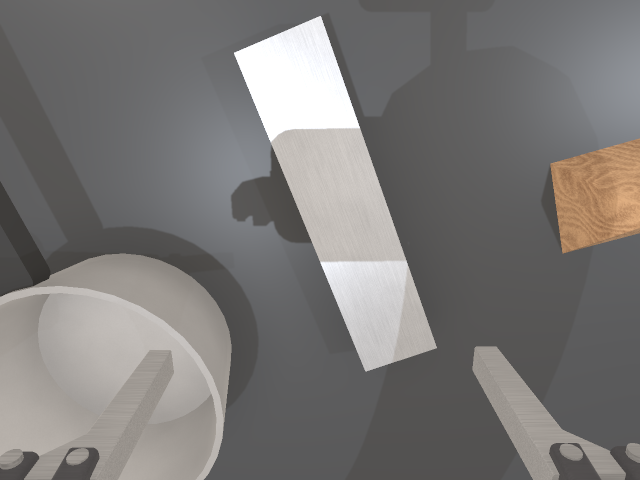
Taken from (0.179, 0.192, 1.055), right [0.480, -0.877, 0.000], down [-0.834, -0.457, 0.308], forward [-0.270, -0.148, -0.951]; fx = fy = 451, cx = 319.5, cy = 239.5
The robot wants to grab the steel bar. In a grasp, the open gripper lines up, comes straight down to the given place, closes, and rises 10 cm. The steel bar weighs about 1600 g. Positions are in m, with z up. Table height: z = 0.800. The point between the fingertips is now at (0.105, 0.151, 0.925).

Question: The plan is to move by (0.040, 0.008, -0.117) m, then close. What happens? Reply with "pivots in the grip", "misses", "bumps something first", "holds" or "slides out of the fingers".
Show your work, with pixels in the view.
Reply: Open fingertips: (254, 181) and (434, 179)
Their height above the table: 0.007 m
Way in: clear.
The fingers overlap it by 0.017 m from their tips.
Width at the pads: 0.048 m
Once gripped, the pads press on it about 20° from head-on.
Weight: about 1600 g
Center of mass: (344, 210), 0.017 m horizontally from the middle of where it's gripped
That's more twist than the pads can resist.
Answer: pivots in the grip

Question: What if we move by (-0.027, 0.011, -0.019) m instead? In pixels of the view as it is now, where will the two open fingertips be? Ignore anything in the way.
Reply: (134, 374) and (393, 372)

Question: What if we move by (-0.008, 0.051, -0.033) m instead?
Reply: (69, 275) and (325, 272)

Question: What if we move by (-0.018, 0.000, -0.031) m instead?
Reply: (179, 352) and (423, 349)

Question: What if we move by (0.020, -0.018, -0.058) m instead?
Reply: (266, 271) and (489, 269)

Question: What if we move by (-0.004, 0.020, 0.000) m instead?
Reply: (113, 345) and (417, 342)

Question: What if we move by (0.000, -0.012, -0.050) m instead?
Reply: (233, 309) and (459, 306)

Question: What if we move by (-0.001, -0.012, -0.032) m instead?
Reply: (223, 330) and (470, 327)

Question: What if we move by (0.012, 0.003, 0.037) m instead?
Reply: (134, 404) and (542, 400)
